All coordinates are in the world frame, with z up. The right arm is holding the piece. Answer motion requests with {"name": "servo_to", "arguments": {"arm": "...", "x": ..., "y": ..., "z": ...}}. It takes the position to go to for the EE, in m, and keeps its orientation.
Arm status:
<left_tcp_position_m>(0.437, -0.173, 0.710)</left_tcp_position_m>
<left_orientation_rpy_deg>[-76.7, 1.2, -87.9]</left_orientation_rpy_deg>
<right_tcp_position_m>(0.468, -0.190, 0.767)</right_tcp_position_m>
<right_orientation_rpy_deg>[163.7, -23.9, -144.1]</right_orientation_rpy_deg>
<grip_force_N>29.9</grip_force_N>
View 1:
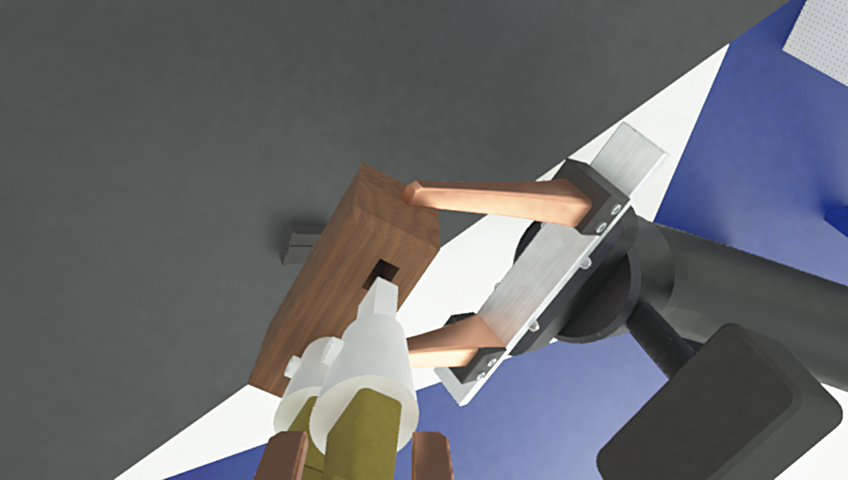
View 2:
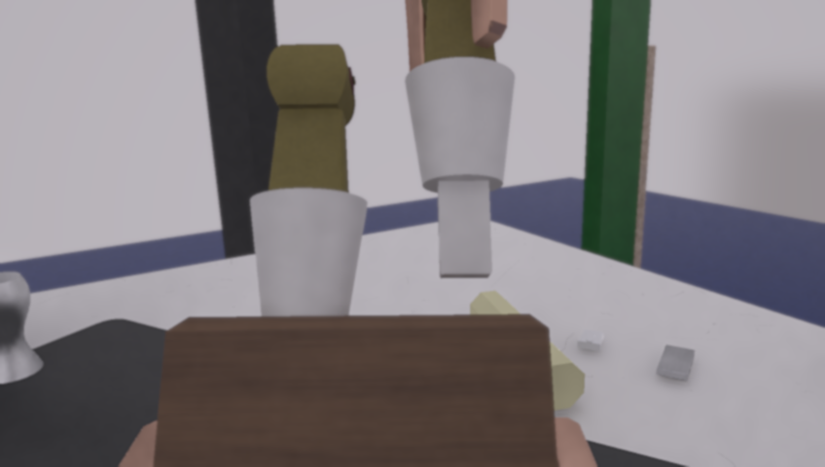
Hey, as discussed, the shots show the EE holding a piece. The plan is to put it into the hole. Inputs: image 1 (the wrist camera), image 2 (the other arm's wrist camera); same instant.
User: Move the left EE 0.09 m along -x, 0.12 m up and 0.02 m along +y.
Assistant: {"name": "servo_to", "arguments": {"arm": "left", "x": 0.347, "y": -0.153, "z": 0.830}}

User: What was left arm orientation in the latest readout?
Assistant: [-76.7, 1.2, -87.9]
